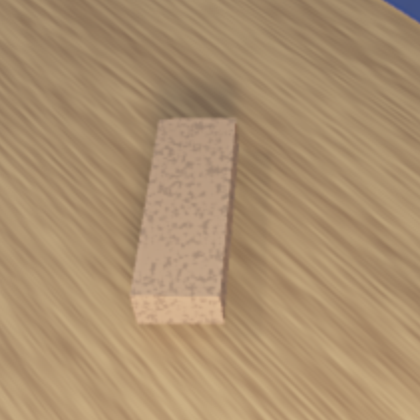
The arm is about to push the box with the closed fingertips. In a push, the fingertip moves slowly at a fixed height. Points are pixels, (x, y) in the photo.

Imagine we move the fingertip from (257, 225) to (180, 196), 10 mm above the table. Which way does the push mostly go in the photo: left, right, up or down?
left

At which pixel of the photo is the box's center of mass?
(189, 214)

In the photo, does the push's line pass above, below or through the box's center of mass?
Above it

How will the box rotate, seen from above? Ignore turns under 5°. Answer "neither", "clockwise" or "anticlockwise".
anticlockwise
